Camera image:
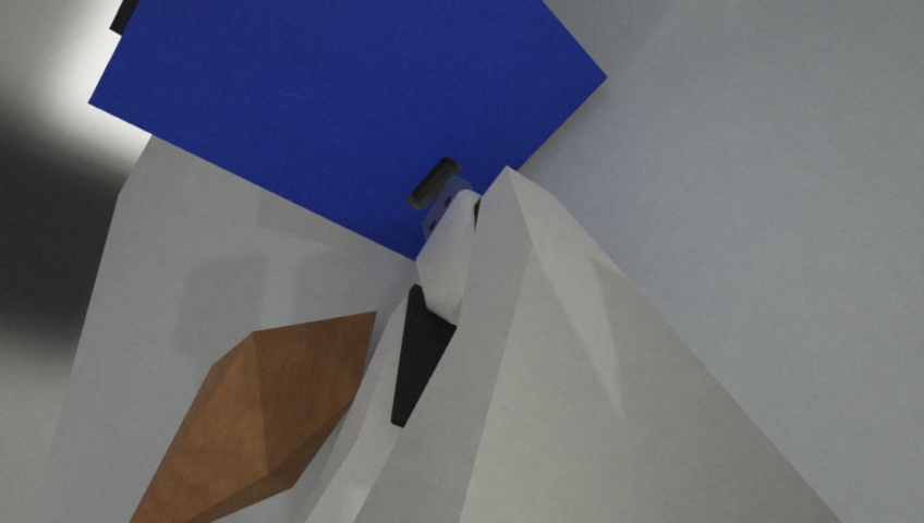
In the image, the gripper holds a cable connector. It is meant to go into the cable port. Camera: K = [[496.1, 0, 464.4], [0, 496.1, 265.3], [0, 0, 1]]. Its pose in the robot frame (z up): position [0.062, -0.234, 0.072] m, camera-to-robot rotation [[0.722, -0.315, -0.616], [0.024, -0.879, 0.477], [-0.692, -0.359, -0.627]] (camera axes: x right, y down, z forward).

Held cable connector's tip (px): x=445, y=204
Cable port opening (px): x=433, y=184
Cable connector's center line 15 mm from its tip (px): x=460, y=243
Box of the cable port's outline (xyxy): [406, 156, 460, 210]
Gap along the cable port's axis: 6.5 mm
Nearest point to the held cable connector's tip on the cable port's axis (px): x=440, y=202
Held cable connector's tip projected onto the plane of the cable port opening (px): x=437, y=187
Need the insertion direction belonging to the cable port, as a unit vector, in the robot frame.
[-0.42, 0.91, 0.00]
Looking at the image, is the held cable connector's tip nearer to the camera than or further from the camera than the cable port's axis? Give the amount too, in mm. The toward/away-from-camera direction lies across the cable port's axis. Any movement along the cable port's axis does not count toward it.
1.2 mm further
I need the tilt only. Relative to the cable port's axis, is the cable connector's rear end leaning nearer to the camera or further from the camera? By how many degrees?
9° nearer
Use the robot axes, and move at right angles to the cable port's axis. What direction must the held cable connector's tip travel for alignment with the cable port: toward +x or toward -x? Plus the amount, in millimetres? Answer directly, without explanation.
0.0 mm
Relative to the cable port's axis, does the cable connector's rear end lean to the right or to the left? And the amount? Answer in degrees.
1° left
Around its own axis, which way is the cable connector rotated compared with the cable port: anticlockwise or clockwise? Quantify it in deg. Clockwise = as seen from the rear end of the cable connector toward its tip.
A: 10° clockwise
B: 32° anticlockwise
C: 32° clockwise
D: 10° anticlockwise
D
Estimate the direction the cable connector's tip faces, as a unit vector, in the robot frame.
[-0.46, 0.88, -0.14]
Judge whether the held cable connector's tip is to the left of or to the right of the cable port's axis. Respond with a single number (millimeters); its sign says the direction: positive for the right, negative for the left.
0.7
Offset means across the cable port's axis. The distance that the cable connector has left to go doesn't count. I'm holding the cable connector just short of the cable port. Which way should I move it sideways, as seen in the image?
Left.
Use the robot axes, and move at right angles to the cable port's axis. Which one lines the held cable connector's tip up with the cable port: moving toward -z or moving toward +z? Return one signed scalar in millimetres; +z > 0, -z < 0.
1.3
